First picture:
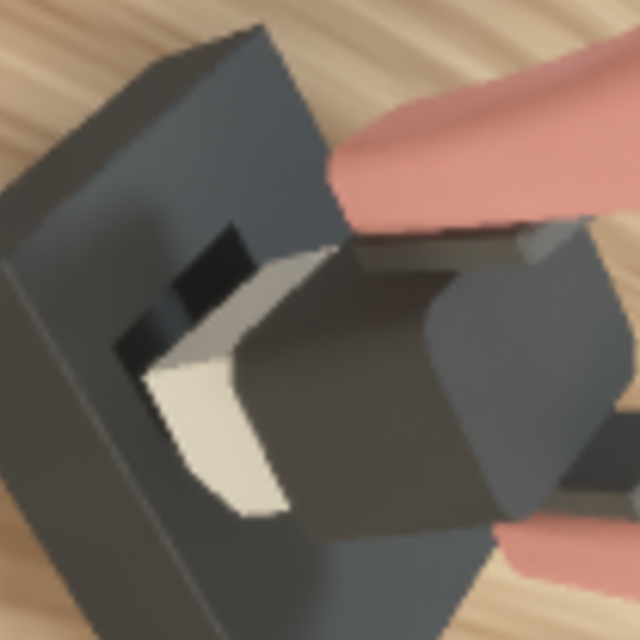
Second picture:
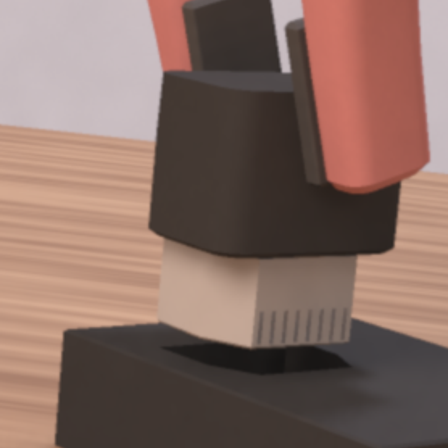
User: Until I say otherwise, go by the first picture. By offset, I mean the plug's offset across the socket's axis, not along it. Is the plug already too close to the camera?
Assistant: Yes
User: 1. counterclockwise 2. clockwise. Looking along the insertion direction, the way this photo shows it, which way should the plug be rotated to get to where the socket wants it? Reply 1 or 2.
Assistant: 1
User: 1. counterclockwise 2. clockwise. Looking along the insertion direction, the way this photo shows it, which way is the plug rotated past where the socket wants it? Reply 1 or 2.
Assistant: 2
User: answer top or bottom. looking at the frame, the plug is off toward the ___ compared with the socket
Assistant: bottom
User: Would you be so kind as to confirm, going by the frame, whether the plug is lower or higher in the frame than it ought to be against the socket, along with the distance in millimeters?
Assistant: Lower, 3 mm
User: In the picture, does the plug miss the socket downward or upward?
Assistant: It misses downward in the picture.
